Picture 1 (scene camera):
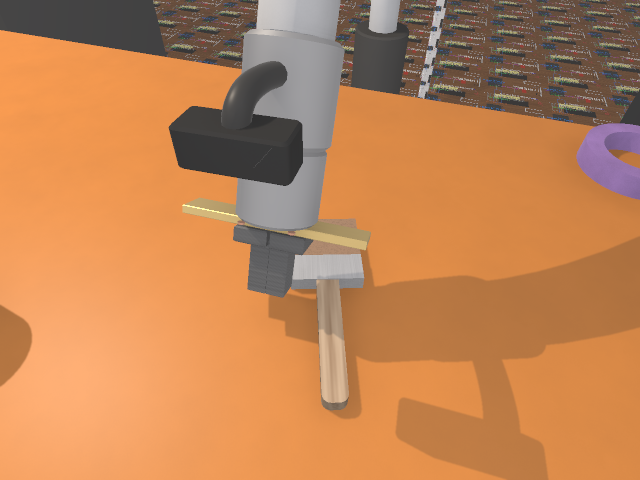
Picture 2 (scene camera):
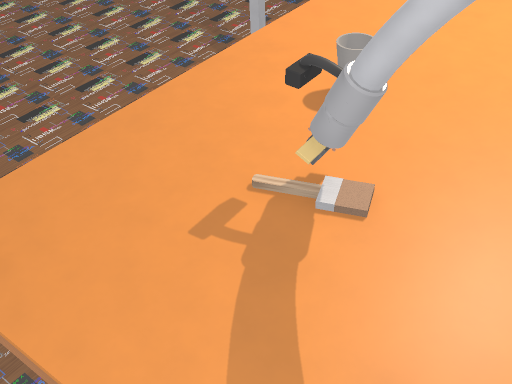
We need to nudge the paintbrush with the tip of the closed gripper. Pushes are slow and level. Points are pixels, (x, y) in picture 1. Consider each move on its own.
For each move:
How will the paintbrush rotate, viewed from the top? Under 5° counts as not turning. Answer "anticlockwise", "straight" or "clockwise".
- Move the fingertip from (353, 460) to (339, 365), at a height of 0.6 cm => straight
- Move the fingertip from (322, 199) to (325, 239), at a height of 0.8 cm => straight
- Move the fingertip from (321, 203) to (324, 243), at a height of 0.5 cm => straight
